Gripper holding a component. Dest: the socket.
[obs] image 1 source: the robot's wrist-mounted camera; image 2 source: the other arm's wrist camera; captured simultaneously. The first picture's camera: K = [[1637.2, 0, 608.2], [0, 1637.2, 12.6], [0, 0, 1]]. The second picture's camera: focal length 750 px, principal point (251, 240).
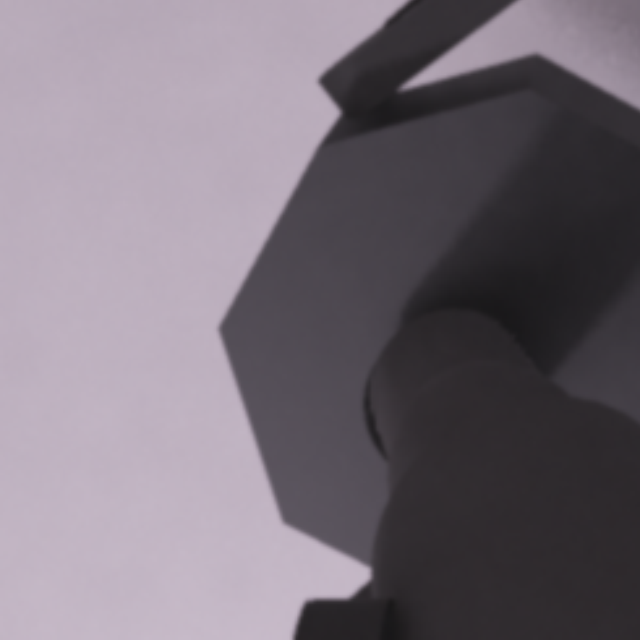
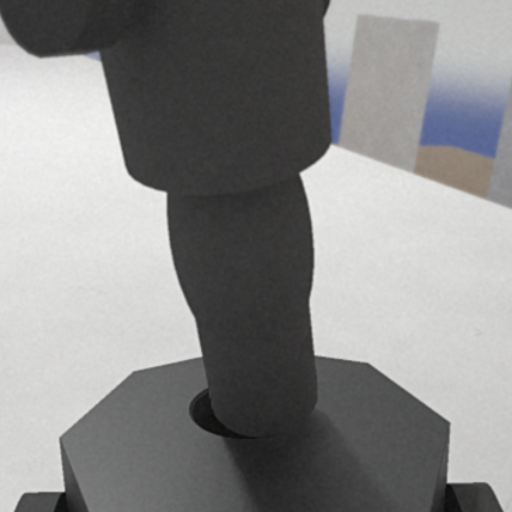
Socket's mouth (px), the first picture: (453, 406)
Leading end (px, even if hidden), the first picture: (449, 385)
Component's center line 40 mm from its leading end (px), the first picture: (550, 582)
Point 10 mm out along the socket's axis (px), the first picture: (442, 454)
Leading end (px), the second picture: (265, 399)
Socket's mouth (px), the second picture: (248, 406)
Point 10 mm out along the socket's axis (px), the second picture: (246, 338)
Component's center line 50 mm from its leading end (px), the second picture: (209, 17)
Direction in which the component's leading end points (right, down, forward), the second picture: [0.12, 0.85, 0.51]
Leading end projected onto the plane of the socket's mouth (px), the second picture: (265, 412)
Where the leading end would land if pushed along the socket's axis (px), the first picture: (451, 376)

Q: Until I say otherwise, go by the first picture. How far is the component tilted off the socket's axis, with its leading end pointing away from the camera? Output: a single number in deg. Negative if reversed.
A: 7

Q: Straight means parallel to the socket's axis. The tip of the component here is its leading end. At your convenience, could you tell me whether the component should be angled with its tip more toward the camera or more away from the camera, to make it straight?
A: Toward

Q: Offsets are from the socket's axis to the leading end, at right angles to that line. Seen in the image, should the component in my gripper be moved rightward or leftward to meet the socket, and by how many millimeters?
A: Rightward, 0.7 mm

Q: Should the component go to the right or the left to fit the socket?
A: It should go to the right.

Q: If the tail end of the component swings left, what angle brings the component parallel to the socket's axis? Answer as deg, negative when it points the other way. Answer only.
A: 13

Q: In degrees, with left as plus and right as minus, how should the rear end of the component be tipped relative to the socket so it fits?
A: +13°

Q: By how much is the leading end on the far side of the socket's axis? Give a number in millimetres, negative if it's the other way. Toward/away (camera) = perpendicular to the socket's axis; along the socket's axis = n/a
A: -2.7

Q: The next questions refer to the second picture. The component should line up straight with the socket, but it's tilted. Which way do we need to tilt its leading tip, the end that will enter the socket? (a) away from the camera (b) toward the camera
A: b
